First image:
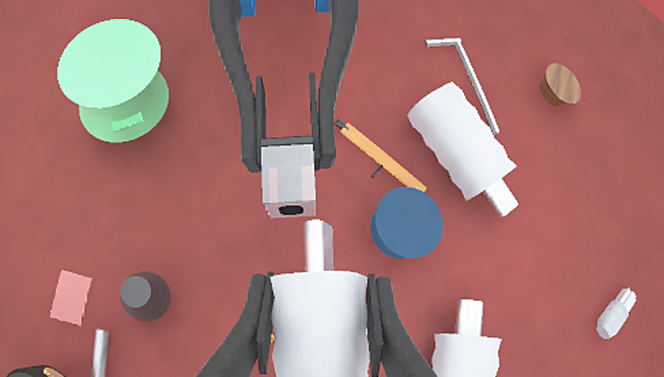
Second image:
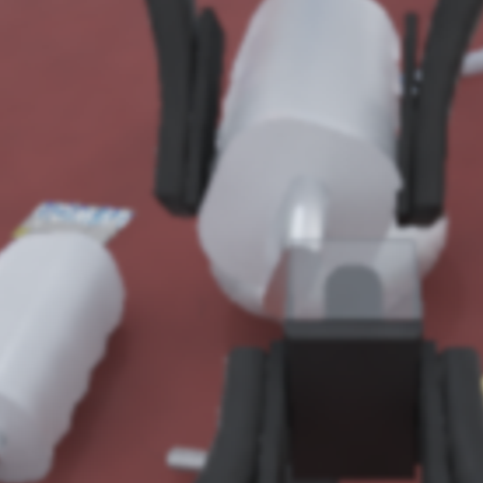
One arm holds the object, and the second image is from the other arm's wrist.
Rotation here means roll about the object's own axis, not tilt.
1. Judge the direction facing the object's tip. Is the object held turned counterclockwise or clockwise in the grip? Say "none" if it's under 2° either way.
clockwise
